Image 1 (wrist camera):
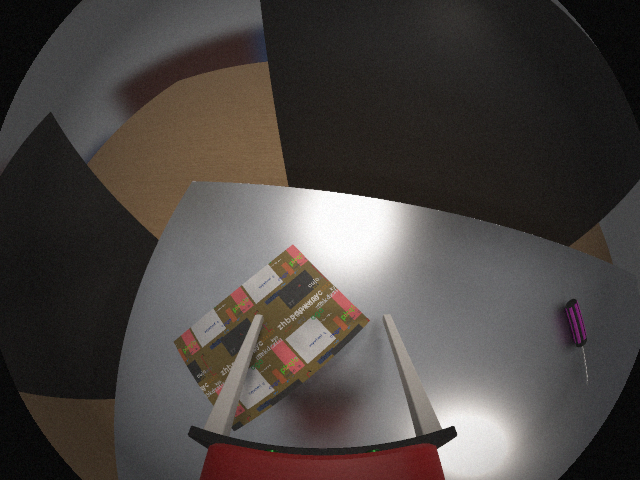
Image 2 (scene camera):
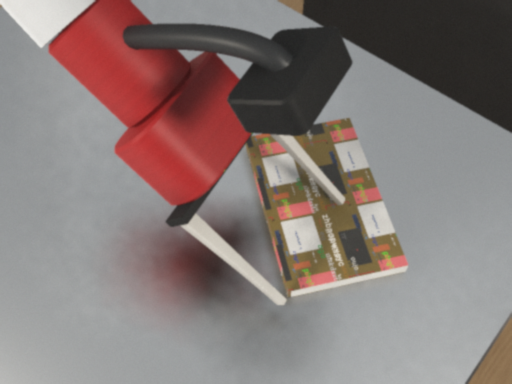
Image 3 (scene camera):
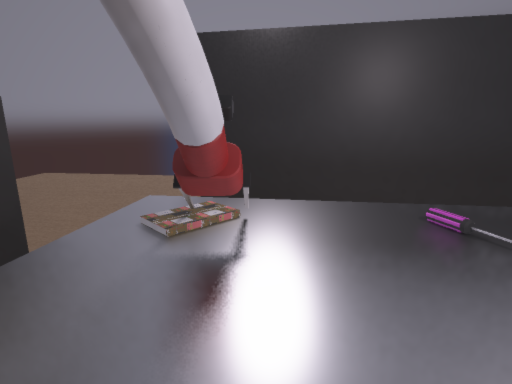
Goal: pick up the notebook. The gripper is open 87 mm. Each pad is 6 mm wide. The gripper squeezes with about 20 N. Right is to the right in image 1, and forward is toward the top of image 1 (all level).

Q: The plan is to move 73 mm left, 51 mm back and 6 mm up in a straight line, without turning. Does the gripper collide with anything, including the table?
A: No.
